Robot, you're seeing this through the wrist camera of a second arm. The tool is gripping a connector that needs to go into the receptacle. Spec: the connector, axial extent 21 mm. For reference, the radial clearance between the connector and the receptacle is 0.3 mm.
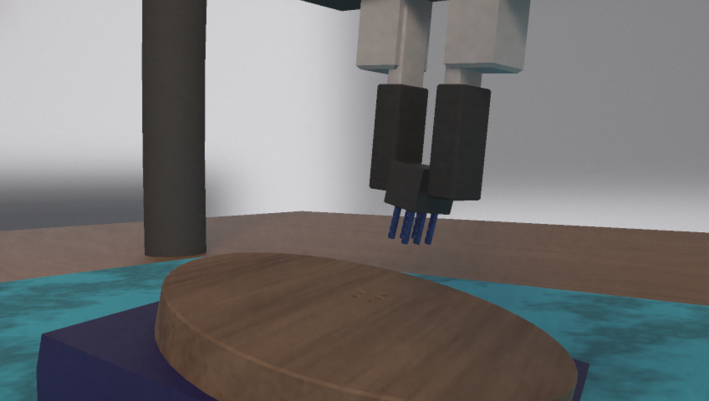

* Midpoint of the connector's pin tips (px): (409, 240)
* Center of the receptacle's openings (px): (370, 295)
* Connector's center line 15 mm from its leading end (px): (421, 189)
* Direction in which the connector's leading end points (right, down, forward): [-0.22, 0.97, 0.14]
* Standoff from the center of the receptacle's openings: 18.0 mm
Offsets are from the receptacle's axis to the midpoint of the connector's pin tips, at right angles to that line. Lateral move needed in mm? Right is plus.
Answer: -7.4 mm
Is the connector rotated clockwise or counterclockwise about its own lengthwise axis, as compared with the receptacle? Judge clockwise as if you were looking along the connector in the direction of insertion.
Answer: Clockwise
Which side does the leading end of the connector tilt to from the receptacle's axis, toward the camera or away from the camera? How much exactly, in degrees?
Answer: 0 degrees
